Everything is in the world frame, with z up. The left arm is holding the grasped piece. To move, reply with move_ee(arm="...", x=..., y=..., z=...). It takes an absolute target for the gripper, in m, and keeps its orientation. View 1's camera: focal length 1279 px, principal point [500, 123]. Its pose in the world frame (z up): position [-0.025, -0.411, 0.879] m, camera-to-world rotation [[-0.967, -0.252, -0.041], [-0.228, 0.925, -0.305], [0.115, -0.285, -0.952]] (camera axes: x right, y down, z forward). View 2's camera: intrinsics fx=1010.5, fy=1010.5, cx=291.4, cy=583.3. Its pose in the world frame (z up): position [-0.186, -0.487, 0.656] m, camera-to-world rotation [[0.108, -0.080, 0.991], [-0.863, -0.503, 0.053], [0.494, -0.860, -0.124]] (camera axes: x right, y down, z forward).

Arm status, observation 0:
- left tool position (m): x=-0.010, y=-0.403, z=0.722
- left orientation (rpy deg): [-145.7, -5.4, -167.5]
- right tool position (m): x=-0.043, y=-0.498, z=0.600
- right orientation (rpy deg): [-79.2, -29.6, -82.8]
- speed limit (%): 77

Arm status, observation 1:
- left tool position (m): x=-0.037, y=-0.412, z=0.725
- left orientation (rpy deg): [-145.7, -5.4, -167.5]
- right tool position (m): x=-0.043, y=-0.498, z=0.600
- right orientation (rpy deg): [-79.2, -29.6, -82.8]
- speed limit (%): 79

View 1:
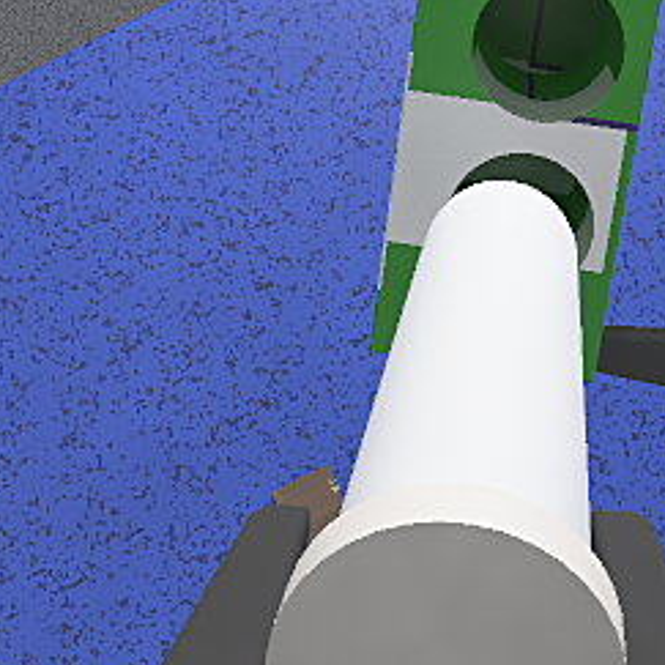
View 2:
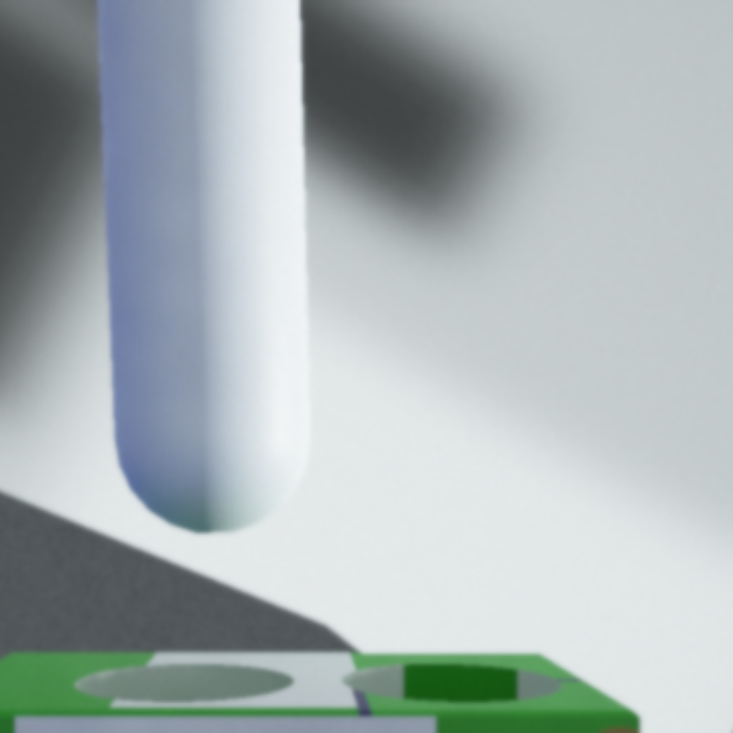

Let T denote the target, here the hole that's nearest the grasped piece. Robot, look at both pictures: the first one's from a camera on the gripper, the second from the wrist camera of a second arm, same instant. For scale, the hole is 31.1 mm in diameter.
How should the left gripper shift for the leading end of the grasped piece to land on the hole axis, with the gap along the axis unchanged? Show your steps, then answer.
Now at x=-0.037, y=-0.412, z=0.725
Move by x=-0.004, y=0.003, z=-0.002
x: -0.037 - 0.004 = -0.041
y: -0.412 + 0.003 = -0.409
z: 0.725 - 0.002 = 0.723
=> move_ee(arm="left", x=-0.041, y=-0.409, z=0.723)
